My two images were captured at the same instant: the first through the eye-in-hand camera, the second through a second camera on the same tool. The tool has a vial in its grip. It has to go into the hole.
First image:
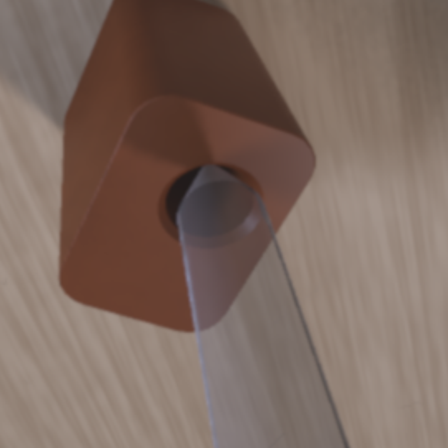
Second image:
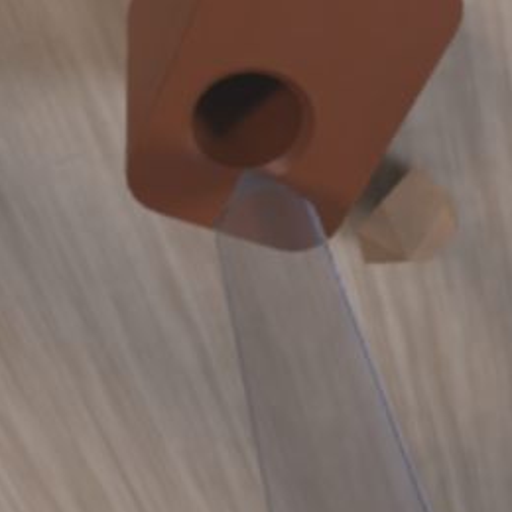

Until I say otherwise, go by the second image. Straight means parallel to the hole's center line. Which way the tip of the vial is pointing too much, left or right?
It points too much to the left.
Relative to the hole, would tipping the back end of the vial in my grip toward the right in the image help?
No
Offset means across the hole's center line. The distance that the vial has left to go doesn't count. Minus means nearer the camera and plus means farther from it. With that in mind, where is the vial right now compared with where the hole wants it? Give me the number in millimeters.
+9 mm
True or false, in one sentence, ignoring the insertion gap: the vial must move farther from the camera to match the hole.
False, it must not move farther from the camera.
